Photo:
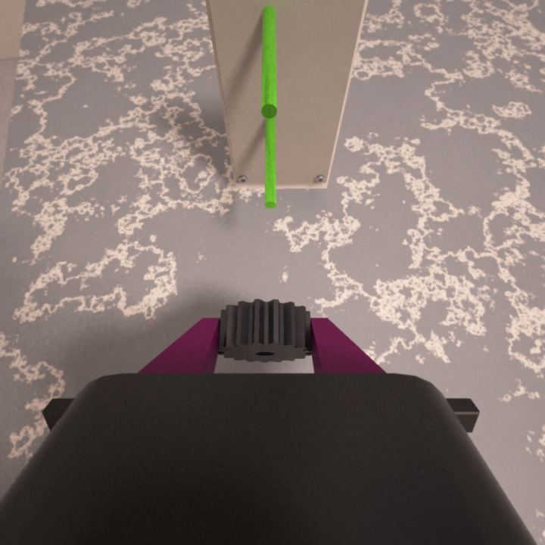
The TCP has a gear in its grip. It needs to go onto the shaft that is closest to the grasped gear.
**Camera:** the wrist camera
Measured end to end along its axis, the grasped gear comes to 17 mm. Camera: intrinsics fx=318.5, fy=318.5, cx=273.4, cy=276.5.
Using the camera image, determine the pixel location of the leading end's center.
(265, 315)
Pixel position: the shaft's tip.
(270, 205)
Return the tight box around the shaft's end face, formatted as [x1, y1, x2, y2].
[264, 201, 276, 208]
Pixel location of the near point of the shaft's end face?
(270, 201)
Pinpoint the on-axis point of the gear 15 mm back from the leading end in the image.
(265, 349)
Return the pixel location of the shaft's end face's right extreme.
(276, 205)
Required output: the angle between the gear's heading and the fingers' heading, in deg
39°
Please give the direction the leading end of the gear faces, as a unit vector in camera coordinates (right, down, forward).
[0.00, -0.90, 0.43]
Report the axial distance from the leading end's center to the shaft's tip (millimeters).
57.3 mm
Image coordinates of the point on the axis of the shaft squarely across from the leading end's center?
(270, 313)
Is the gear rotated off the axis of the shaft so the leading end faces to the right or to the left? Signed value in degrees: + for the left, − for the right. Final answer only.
0
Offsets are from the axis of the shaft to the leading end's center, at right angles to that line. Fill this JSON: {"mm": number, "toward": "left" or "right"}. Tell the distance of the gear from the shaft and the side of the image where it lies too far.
{"mm": 2.2, "toward": "left"}
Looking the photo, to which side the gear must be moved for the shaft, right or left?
Right
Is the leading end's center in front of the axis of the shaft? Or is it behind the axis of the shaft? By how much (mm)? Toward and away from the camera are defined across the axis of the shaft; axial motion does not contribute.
Behind, 2.7 mm
